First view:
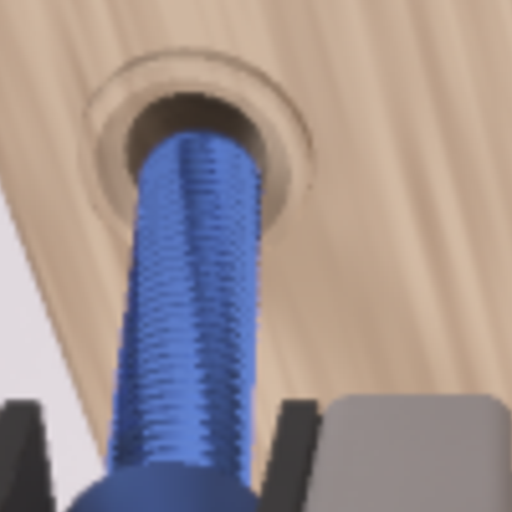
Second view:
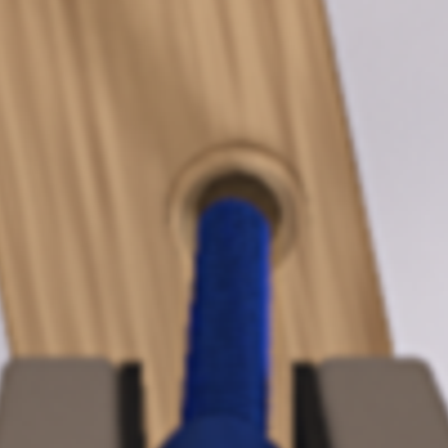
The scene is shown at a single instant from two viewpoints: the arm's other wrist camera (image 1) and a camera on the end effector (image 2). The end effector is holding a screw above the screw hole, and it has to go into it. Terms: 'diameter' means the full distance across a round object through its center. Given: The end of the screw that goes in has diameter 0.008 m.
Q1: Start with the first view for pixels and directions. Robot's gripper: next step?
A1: Tilt the screw's rear end 5° left, pivoting on its leading end. Move the screw 0.7 mm left. Then guide it straight in.
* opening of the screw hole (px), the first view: [193, 168]
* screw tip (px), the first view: [201, 182]
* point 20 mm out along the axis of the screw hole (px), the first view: [148, 322]
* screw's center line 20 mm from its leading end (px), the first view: [189, 337]
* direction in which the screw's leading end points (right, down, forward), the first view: [-0.10, -0.56, 0.82]
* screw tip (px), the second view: [232, 234]
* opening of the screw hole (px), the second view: [239, 222]
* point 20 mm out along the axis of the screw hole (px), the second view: [255, 323]
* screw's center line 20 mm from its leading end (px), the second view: [228, 337]
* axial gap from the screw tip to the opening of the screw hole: 2.2 mm
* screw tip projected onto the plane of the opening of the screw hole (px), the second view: [231, 223]
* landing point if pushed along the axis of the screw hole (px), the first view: [206, 167]
